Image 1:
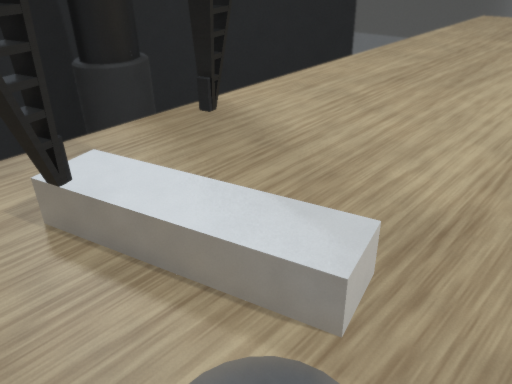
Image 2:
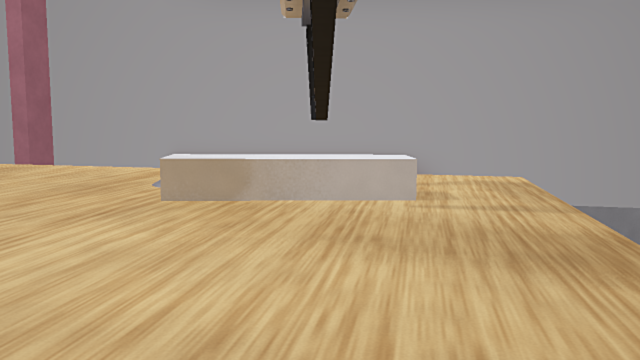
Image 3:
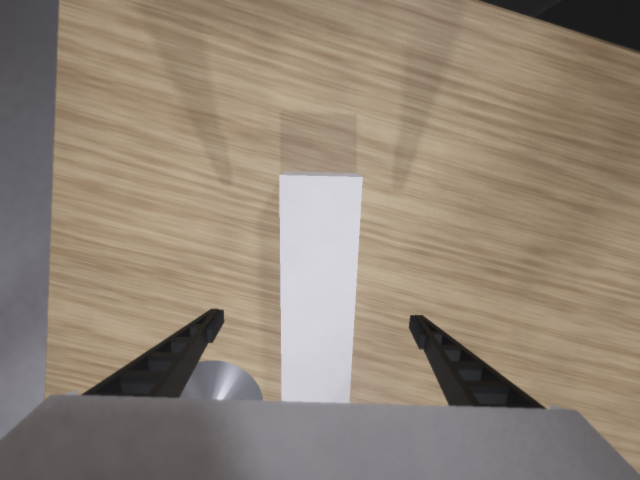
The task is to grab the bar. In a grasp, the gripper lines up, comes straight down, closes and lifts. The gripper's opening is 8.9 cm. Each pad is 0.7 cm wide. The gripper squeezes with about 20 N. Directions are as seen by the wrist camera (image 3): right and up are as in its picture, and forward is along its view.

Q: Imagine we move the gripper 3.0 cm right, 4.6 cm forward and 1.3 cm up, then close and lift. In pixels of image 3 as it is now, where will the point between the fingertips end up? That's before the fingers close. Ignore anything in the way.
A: (366, 280)

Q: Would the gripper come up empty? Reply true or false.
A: true

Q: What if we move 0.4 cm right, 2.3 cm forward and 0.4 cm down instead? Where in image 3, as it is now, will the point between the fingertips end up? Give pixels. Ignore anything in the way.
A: (324, 314)

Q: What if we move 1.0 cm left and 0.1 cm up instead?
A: (296, 315)

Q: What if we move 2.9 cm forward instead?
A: (317, 305)
